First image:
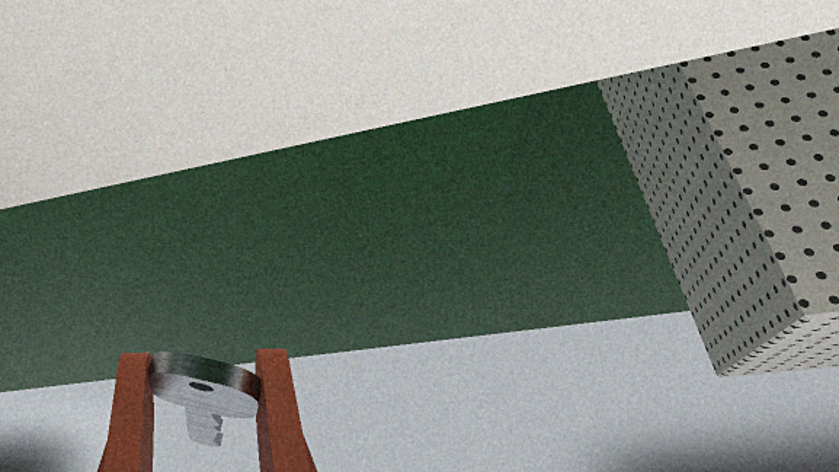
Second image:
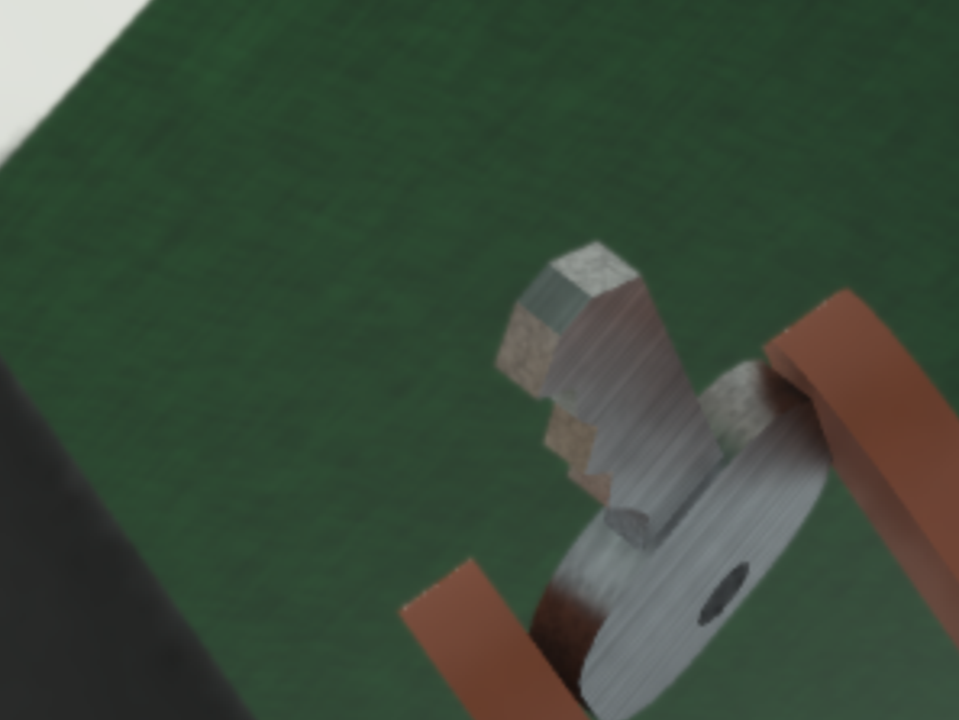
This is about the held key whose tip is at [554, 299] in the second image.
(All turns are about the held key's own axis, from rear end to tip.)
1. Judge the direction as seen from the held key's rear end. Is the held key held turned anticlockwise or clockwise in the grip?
Clockwise
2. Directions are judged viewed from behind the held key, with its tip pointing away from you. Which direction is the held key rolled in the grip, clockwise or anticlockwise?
Clockwise
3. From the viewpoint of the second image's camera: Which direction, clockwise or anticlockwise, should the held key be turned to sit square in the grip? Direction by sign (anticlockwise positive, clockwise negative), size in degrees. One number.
-15
